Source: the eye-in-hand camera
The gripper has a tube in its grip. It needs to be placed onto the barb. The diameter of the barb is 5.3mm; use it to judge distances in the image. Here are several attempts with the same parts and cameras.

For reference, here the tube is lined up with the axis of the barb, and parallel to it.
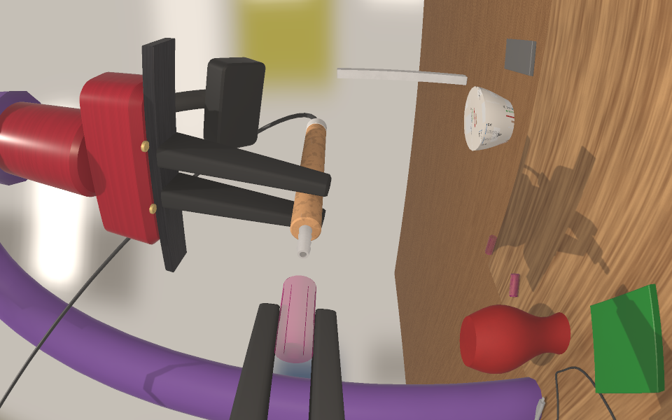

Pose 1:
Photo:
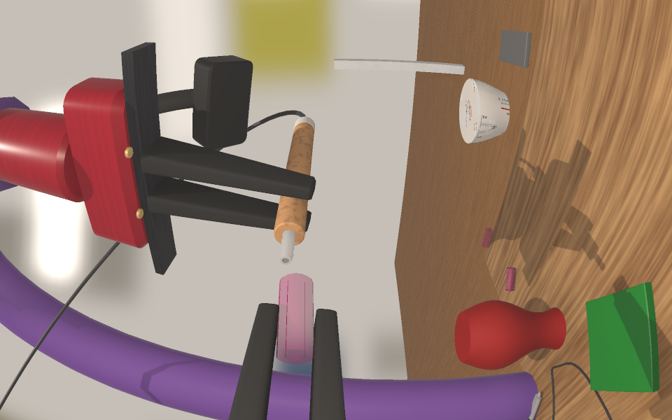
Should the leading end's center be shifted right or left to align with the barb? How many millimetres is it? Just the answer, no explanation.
Left, 4.5 mm
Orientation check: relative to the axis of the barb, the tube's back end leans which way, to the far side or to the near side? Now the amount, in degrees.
Far side, 7 degrees
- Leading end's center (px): (296, 282)

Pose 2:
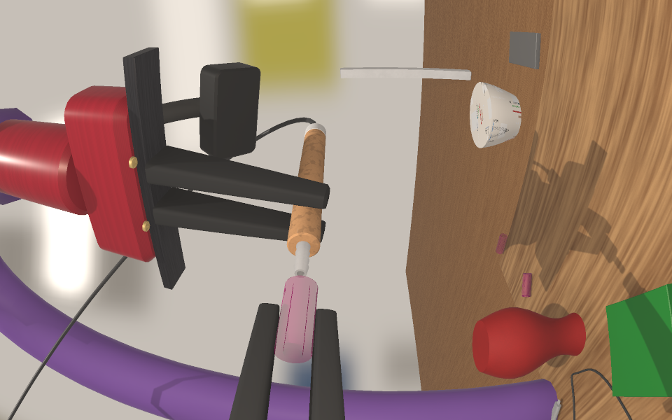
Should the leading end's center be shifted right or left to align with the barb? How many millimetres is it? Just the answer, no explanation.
Left, 0.7 mm
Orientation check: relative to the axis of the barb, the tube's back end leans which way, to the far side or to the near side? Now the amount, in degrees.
0 degrees
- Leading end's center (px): (301, 286)

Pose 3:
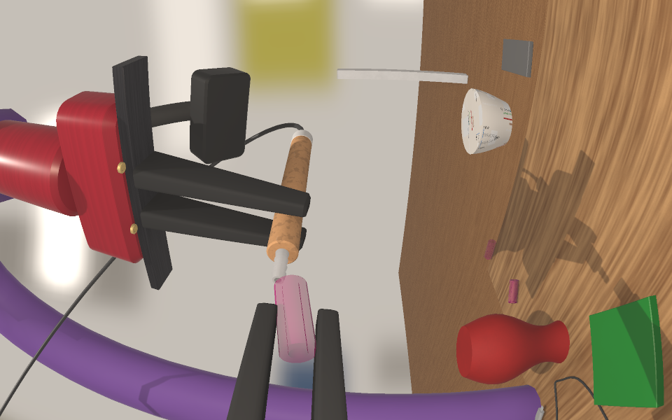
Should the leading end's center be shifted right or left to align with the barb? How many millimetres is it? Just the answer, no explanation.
Left, 4.5 mm
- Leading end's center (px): (290, 285)
